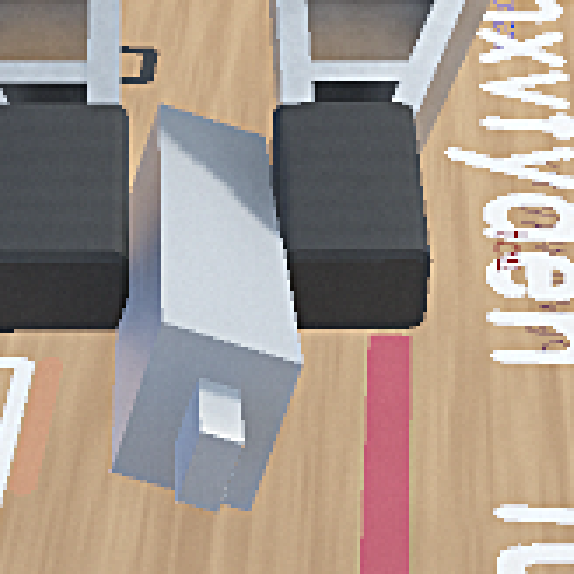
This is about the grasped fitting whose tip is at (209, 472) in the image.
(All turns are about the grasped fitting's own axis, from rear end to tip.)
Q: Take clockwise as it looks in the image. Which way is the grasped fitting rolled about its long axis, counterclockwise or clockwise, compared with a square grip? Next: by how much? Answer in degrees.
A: 18° clockwise

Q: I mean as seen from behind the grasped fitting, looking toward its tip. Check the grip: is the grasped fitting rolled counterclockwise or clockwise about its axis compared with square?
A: Counterclockwise

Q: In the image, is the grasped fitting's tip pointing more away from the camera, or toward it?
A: Toward
